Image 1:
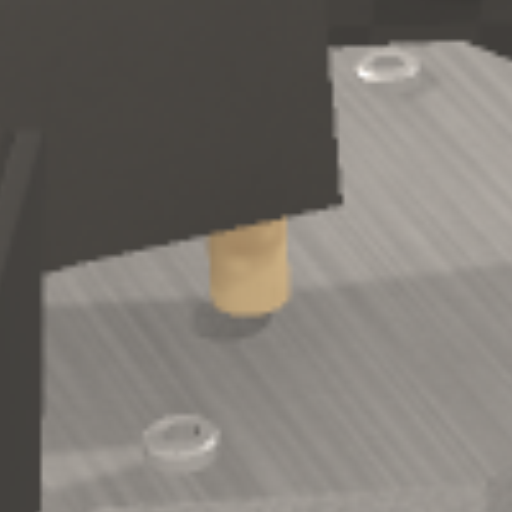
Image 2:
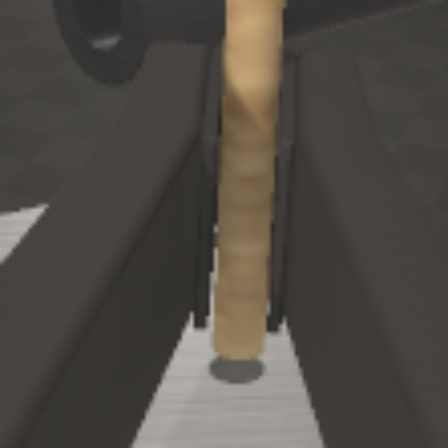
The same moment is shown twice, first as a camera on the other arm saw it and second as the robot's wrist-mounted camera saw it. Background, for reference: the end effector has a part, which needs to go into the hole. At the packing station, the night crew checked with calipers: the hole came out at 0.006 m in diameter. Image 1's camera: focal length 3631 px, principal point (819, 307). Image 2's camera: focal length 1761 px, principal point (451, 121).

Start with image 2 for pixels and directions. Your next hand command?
Tilt the part's back end 2° toward the camera, pivoting on its bottom. Shift the part 1.7 mm toward the camera. Then guide it straight in.
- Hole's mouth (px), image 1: (229, 319)
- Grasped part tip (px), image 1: (250, 295)
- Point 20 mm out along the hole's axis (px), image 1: (202, 78)
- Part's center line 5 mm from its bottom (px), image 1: (246, 236)
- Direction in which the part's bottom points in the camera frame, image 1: [-0.03, 0.86, 0.51]
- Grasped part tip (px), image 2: (238, 346)
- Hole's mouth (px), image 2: (236, 368)
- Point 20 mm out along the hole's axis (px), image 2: (246, 206)
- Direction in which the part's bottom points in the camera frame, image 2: [-0.09, 0.92, 0.39]
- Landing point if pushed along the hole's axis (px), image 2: (237, 359)
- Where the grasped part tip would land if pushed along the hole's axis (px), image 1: (252, 315)
